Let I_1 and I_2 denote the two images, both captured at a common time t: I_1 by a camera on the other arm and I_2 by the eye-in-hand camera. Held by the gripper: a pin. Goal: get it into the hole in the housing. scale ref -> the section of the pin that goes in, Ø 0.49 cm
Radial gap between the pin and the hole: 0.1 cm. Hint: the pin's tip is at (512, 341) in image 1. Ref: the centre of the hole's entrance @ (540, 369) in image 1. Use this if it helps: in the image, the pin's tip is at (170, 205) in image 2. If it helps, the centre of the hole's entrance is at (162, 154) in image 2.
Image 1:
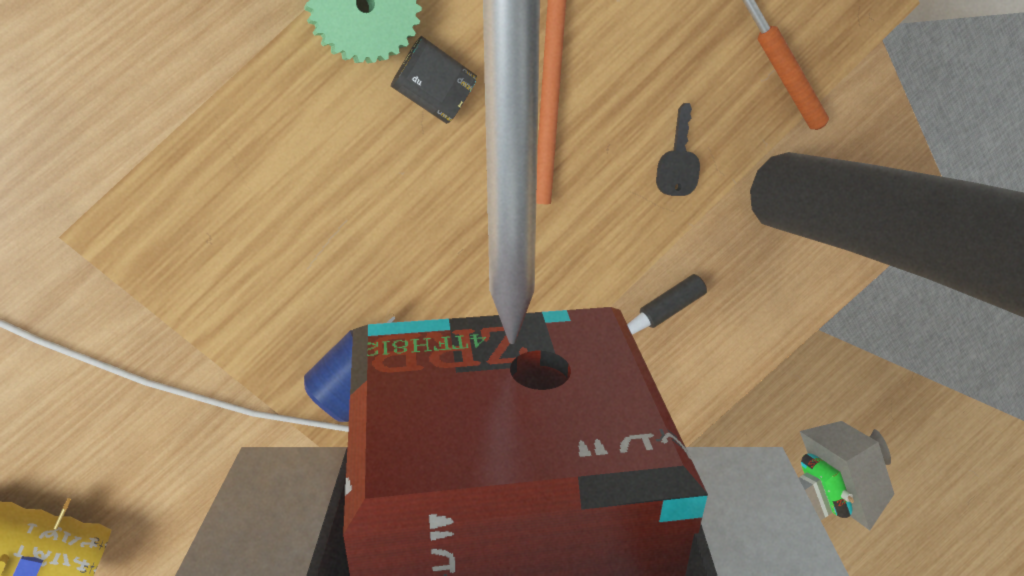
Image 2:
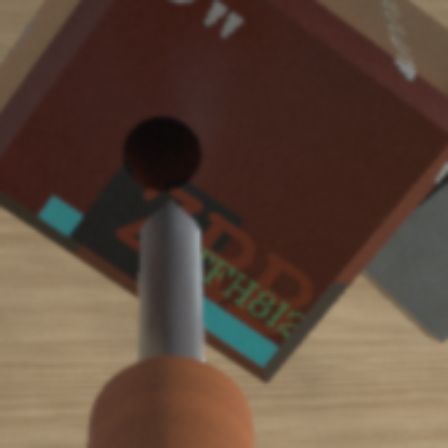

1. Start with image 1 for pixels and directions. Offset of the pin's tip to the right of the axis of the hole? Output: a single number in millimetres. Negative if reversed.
-3.3

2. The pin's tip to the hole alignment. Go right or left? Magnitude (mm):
right, 3.3 mm

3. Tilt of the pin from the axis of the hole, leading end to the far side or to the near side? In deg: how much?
far side, 1 degree

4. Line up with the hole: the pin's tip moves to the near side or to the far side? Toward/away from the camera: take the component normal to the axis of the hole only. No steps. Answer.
near side

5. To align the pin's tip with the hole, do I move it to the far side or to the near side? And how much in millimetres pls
near side, 2.1 mm

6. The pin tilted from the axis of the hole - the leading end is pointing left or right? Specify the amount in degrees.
right, 1 degree

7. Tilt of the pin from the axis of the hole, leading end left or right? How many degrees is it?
right, 1 degree
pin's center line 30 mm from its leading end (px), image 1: (511, 81)
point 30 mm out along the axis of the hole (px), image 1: (553, 111)
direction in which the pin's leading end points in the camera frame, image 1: [0.00, 0.82, 0.57]
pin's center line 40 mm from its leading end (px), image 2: (170, 421)
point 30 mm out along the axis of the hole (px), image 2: (149, 296)
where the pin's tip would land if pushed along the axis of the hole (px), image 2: (170, 195)
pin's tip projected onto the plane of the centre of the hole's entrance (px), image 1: (511, 356)
